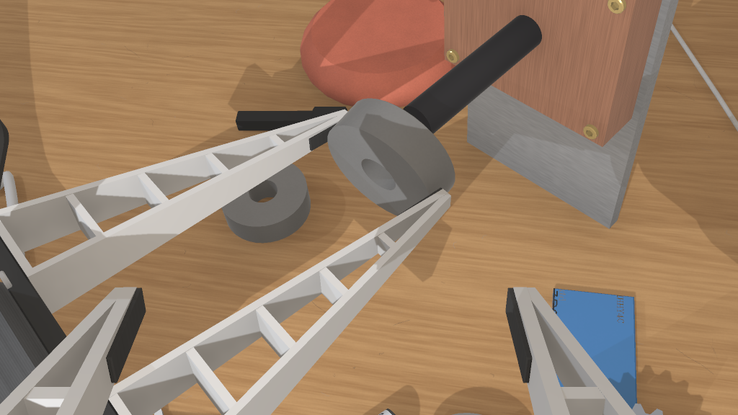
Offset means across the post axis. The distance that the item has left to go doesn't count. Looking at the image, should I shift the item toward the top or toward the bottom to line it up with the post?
Shift it toward the top of the image.
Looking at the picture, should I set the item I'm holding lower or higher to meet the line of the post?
higher
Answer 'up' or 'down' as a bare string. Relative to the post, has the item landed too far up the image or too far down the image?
down
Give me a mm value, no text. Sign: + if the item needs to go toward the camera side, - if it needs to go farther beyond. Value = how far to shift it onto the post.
-1
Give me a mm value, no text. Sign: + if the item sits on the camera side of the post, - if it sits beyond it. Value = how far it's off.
1
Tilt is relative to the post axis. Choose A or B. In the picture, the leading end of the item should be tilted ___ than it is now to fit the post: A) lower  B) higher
A
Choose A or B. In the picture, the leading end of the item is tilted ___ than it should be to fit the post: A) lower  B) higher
B
